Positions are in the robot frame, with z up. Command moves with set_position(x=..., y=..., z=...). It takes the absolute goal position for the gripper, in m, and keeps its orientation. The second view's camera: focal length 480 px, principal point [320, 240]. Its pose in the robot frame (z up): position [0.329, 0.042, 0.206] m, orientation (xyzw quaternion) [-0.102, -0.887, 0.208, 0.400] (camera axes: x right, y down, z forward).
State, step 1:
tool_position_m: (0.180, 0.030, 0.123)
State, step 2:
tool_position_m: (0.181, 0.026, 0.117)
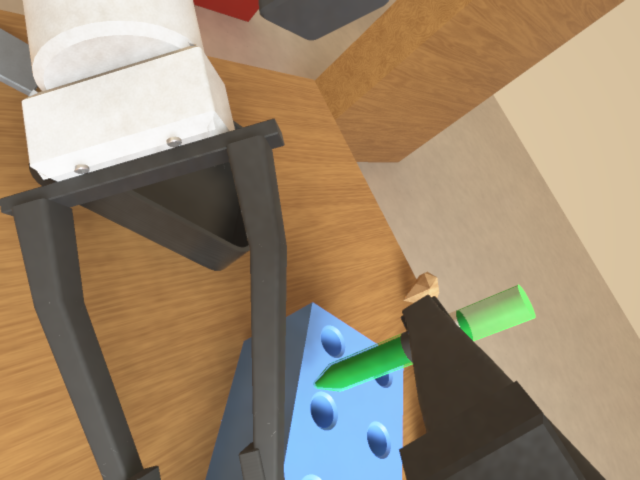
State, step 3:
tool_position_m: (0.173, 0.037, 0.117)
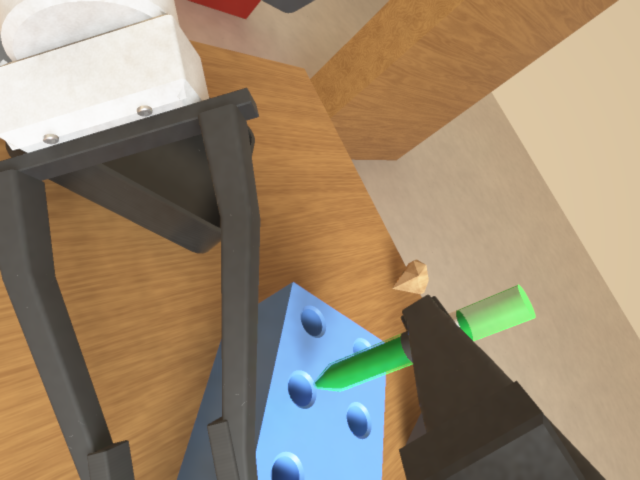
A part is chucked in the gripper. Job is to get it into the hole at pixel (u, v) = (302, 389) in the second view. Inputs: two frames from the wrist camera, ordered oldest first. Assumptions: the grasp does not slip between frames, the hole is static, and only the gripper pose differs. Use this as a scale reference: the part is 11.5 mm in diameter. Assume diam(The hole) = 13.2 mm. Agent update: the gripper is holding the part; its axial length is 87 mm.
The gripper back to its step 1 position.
set_position(x=0.180, y=0.030, z=0.123)

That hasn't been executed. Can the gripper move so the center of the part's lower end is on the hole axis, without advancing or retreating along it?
set_position(x=0.173, y=0.037, z=0.117)
